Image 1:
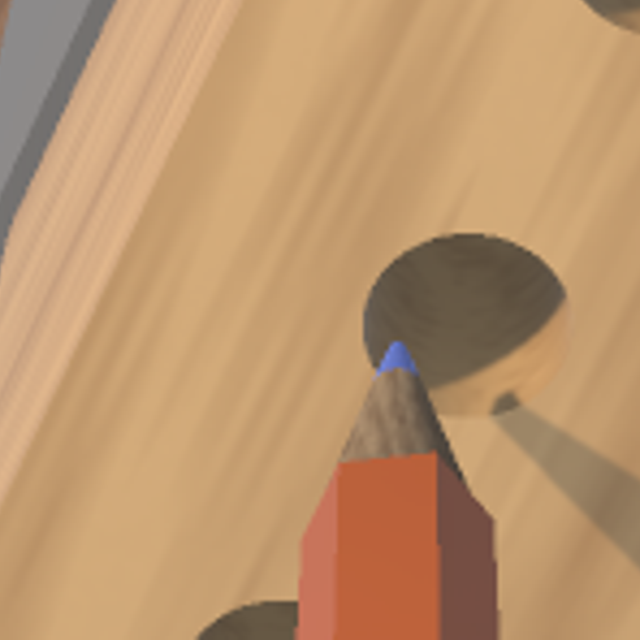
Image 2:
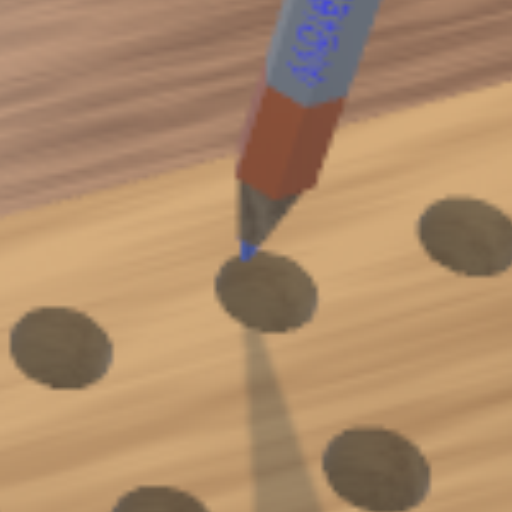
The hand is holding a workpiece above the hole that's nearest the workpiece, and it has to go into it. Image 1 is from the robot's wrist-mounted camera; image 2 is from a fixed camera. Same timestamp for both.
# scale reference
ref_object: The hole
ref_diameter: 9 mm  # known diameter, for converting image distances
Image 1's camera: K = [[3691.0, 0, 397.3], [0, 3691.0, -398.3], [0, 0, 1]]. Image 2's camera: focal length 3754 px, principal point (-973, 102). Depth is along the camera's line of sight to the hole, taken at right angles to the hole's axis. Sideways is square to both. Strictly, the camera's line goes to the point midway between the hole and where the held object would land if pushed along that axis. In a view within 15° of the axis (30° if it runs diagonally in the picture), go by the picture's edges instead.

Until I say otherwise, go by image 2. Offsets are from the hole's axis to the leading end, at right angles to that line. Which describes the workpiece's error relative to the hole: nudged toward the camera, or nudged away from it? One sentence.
It's nudged away from the camera.
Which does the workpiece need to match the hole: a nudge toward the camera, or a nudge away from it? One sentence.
It needs a nudge toward the camera.
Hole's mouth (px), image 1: (467, 326)
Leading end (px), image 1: (397, 349)
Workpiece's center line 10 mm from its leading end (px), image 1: (397, 481)
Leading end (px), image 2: (244, 258)
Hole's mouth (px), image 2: (266, 291)
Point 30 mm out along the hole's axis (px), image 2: (341, 79)
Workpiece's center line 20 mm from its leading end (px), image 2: (291, 118)
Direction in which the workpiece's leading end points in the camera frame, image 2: [0.05, 0.63, 0.78]
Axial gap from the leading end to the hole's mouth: 2.0 mm
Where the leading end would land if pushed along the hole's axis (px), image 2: (240, 271)
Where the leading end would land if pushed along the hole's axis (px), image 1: (397, 325)
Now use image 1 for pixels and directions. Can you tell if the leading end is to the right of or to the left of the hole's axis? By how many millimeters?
Left, 3.0 mm
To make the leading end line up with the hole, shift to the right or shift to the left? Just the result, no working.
Right
